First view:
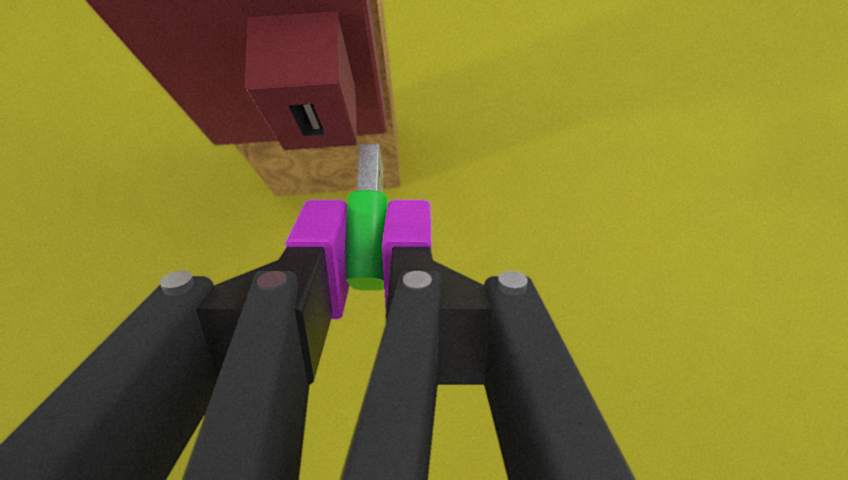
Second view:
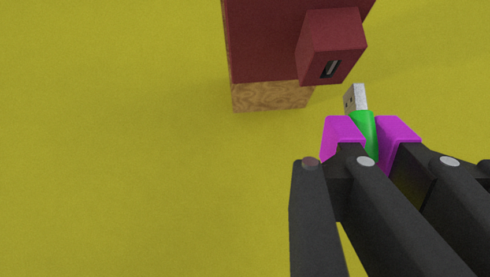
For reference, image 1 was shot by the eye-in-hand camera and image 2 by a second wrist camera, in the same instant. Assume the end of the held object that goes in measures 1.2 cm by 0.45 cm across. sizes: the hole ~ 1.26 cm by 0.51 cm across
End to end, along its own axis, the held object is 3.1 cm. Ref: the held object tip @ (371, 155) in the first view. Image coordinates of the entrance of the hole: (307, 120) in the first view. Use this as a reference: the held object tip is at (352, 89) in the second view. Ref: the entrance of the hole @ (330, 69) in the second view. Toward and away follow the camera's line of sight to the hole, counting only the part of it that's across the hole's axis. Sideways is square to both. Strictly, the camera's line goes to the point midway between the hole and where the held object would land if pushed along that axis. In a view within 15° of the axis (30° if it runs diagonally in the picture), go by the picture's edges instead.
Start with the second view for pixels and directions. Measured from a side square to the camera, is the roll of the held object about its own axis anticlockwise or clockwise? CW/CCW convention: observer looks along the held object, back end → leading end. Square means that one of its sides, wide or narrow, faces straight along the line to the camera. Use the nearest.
Clockwise
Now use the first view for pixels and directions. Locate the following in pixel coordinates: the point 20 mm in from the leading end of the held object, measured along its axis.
(368, 236)
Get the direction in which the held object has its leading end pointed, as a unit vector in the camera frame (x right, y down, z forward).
[0.00, -0.95, 0.30]
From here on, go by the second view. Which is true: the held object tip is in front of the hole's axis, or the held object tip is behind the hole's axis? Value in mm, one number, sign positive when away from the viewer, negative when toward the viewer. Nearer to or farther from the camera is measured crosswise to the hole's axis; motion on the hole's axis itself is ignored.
15.8
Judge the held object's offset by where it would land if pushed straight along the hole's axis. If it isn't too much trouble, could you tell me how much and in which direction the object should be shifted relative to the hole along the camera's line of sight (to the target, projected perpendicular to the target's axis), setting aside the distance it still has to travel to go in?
15.8 mm toward the camera
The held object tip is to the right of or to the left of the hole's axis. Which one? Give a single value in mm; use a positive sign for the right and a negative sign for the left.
6.5
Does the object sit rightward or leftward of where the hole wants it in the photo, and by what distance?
Rightward, 6.5 mm
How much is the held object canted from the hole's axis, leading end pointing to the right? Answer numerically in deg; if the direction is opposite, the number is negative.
4.2
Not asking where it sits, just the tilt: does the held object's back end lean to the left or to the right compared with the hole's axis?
Left
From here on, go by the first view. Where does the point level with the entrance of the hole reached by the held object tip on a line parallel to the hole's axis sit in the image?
(371, 143)
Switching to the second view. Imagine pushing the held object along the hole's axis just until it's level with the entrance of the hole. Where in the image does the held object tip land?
(351, 82)
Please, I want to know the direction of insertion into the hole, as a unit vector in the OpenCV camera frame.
[-0.08, -0.95, 0.30]
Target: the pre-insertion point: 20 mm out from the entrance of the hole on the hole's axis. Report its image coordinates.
(339, 119)
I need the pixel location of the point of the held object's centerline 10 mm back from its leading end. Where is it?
(355, 112)
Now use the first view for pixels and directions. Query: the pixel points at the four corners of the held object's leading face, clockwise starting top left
(359, 143), (379, 143), (383, 166), (365, 166)
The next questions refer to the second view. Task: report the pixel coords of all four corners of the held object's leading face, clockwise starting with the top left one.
(352, 82), (364, 82), (352, 96), (342, 96)
